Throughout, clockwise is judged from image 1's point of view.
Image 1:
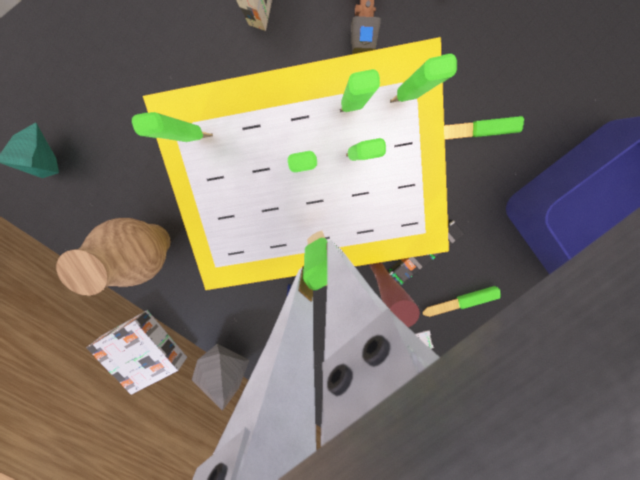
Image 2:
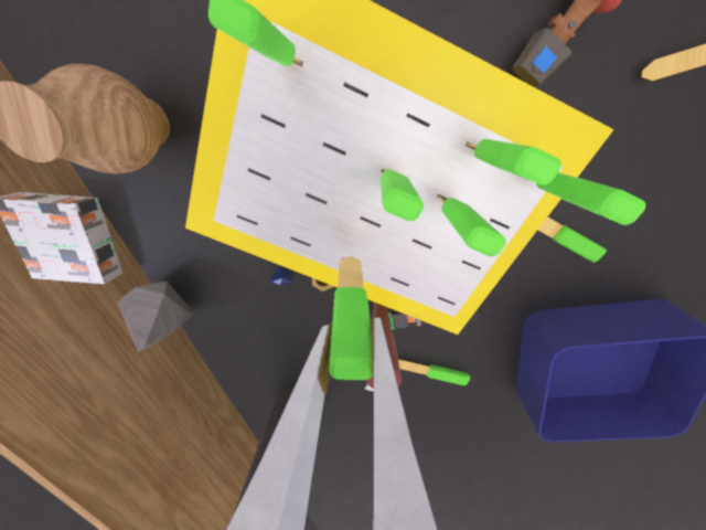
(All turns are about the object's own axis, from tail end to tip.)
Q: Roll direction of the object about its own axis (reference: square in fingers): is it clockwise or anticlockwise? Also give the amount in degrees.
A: 15.4 deg clockwise

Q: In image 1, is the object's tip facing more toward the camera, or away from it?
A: away
